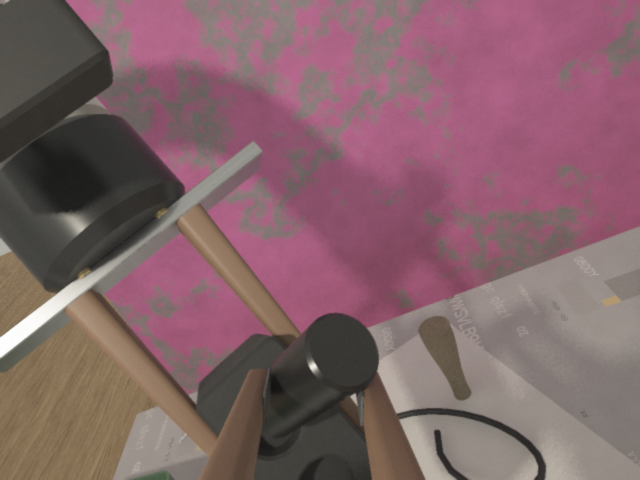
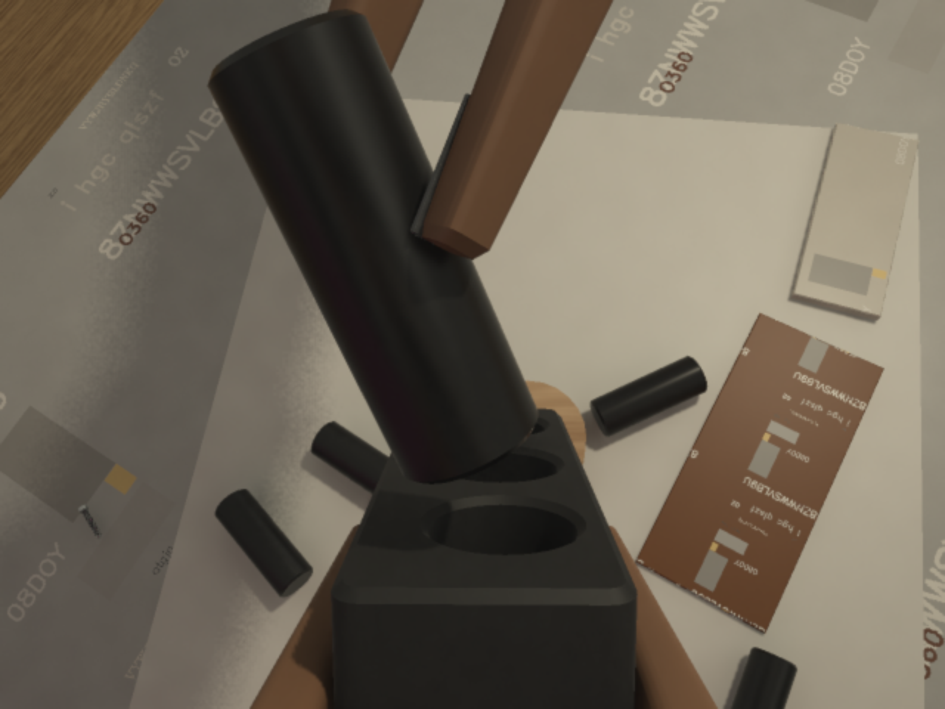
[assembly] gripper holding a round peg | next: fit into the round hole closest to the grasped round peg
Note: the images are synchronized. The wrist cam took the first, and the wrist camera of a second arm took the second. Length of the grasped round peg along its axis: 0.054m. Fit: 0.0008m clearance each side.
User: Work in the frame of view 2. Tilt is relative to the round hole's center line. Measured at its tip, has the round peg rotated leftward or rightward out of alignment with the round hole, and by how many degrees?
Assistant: Rightward, 23°
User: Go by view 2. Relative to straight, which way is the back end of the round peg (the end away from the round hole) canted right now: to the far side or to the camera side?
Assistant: Camera side
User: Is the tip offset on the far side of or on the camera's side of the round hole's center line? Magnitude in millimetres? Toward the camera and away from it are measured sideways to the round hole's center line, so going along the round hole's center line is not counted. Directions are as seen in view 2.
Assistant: camera's side, 6.5 mm
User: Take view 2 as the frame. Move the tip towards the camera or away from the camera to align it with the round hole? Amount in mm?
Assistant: away, 6.5 mm
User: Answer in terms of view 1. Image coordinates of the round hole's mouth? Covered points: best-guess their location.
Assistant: (271, 424)
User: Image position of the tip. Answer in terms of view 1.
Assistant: (272, 406)
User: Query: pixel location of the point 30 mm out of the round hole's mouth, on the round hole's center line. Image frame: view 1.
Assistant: (284, 443)
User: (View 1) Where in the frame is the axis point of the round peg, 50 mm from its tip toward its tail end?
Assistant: (338, 354)
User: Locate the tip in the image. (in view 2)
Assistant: (472, 446)
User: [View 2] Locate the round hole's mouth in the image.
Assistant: (502, 521)
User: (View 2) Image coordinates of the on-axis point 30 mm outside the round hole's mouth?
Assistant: (503, 310)
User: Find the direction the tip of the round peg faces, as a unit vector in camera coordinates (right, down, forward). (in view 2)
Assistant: [0.40, 0.88, 0.26]
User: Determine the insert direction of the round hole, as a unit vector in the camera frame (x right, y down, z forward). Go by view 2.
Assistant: [0.00, 0.99, 0.14]
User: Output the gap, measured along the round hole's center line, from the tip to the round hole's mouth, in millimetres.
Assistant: 12.8 mm
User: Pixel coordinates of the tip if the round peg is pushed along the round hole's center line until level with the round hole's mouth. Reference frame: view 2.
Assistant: (472, 539)
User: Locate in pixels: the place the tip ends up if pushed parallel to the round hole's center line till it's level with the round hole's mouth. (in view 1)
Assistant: (268, 400)
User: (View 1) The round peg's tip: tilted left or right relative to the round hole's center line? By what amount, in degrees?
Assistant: left, 11°
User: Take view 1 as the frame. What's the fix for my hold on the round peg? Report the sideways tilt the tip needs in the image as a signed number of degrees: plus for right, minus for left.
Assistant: 11°
